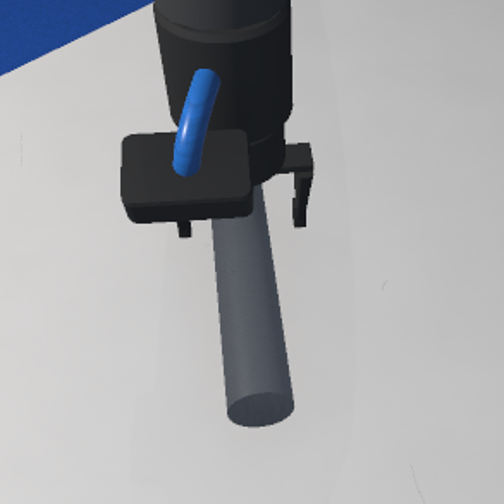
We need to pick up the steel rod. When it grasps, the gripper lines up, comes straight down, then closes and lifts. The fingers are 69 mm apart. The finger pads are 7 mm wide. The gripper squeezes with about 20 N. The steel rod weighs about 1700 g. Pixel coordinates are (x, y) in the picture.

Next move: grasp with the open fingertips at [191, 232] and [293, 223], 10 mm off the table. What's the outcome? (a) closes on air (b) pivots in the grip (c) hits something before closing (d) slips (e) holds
b
